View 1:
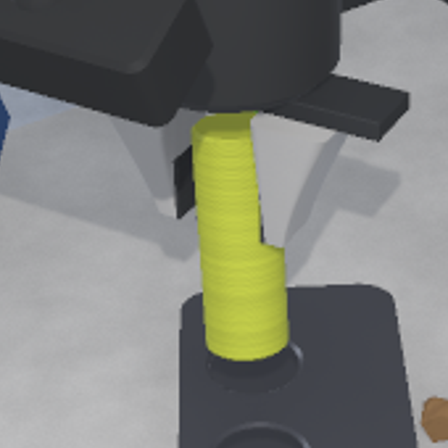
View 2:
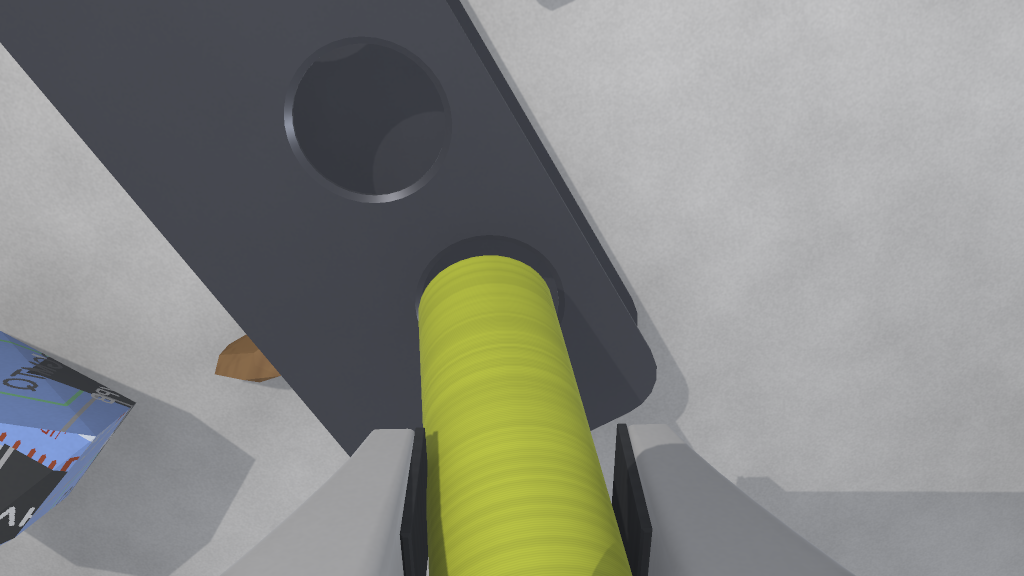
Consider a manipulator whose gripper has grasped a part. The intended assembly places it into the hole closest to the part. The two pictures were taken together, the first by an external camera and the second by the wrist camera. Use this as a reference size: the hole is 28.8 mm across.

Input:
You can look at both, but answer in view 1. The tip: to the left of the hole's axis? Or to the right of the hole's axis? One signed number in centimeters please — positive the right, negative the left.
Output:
-0.2

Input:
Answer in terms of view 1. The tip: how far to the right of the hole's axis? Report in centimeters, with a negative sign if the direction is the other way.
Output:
-0.2

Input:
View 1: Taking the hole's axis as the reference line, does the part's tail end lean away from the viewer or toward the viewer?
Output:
away

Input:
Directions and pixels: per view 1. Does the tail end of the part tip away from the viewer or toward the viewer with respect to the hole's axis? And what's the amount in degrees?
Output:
away, 11 deg

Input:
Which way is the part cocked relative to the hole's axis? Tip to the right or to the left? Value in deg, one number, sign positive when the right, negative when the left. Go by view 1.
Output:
1

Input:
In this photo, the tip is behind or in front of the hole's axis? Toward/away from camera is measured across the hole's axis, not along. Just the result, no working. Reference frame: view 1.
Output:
in front

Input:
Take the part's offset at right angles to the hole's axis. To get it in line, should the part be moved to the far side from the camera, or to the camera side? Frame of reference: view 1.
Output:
To the far side from the camera, 5 mm.
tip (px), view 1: (247, 343)
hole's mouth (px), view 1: (254, 362)
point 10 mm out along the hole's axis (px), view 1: (253, 338)
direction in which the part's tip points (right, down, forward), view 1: [0.02, 0.89, 0.46]
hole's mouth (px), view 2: (490, 304)
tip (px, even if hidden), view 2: (485, 308)
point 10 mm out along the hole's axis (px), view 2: (489, 327)
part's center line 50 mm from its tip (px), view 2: (519, 517)
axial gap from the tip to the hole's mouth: 1.2 cm
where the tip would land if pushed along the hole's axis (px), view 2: (486, 282)
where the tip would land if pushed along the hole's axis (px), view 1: (249, 372)

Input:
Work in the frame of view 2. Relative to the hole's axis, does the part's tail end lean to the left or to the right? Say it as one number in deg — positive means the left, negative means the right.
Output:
-6
